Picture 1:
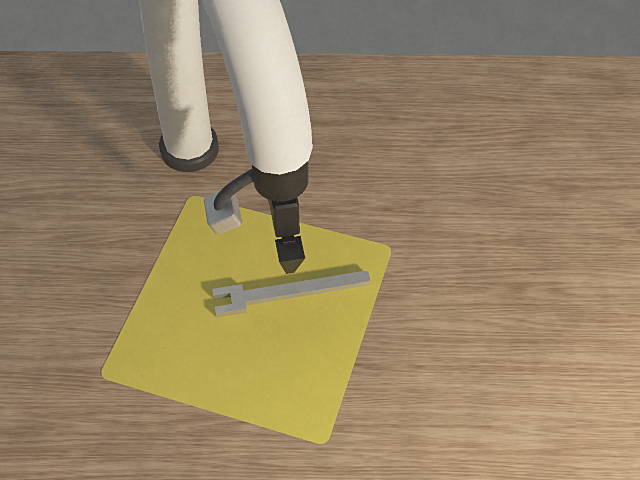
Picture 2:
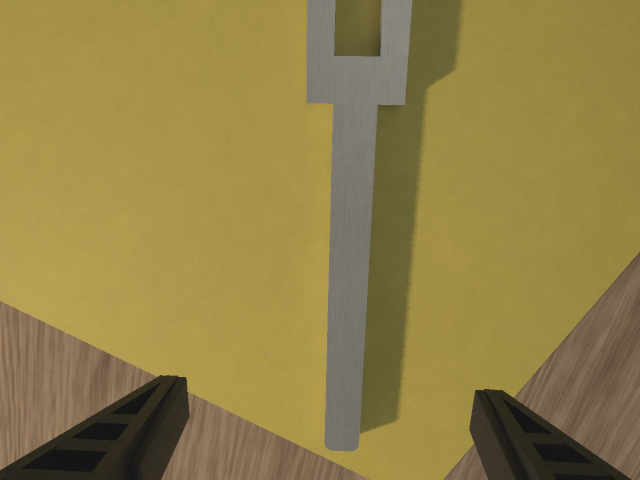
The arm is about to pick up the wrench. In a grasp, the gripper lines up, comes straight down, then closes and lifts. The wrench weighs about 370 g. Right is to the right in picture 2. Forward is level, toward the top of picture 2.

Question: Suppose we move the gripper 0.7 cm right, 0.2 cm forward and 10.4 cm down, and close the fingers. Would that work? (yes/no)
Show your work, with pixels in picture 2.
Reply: Open fingertips: (278, 239) and (423, 244)
Their height above the table: 1.5 cm
Way in: clear.
Between the pads: nothing. They close 0.5 cm short of it.
Answer: no

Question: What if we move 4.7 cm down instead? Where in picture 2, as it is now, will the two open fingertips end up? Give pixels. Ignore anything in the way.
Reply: (234, 302) and (430, 310)

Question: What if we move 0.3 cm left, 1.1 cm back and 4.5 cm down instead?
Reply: (226, 334) and (420, 342)
